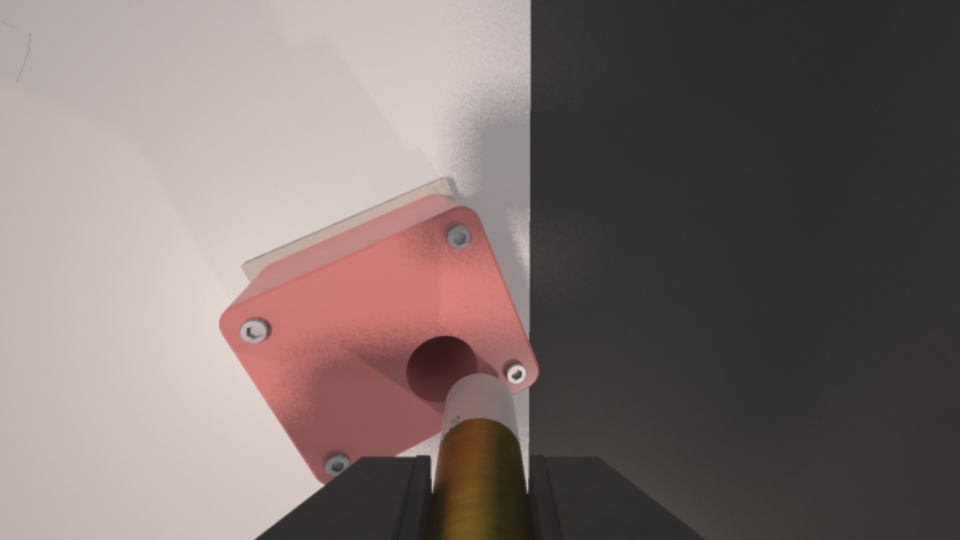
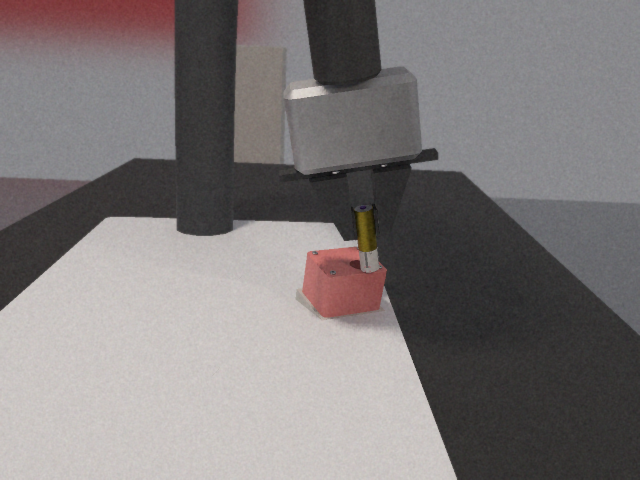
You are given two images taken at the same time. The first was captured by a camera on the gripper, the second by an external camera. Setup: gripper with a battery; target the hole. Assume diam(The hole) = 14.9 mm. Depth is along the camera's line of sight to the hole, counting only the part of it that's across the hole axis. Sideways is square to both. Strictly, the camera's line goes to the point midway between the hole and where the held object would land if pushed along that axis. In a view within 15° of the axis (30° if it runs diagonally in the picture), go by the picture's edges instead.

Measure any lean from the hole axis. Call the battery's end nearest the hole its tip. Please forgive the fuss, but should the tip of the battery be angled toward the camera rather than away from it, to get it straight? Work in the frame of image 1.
Yes
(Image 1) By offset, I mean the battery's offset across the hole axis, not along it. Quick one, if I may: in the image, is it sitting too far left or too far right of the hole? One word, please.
right
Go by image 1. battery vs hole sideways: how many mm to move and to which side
4 mm, left
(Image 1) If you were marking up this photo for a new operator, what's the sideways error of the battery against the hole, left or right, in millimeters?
Right, 4 mm
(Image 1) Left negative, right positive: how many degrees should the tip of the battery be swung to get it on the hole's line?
-13.0°
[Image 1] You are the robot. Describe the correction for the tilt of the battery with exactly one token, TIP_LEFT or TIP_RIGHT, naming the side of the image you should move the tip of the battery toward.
TIP_LEFT
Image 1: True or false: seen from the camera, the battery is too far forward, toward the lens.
False
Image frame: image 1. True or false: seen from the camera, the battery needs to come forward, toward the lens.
True
